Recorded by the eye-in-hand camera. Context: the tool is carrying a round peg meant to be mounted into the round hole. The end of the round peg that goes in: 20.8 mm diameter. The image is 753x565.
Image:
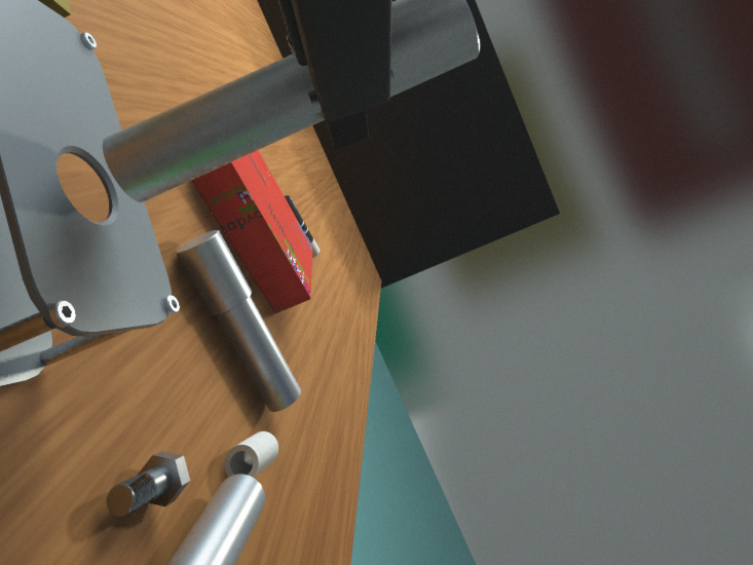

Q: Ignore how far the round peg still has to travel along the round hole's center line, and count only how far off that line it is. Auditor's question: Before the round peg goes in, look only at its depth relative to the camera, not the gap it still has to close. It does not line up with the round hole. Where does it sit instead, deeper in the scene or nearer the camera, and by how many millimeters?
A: Nearer the camera, 1 mm
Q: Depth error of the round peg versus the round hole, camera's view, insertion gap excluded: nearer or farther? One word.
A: nearer
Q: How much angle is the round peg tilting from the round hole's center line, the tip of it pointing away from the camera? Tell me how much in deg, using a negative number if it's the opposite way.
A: -5.2
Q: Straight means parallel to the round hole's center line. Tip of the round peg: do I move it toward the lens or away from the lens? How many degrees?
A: Away from the lens, 5.2°
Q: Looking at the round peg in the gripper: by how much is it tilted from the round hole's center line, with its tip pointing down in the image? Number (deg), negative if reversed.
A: 0.6
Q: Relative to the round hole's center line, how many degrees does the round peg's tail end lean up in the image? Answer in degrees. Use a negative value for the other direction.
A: 0.6
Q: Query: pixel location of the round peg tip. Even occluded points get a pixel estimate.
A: (125, 169)
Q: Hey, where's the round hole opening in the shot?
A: (89, 185)
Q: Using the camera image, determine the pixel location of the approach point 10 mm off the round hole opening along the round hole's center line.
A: (120, 172)
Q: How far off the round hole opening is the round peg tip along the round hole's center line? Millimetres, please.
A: 13 mm
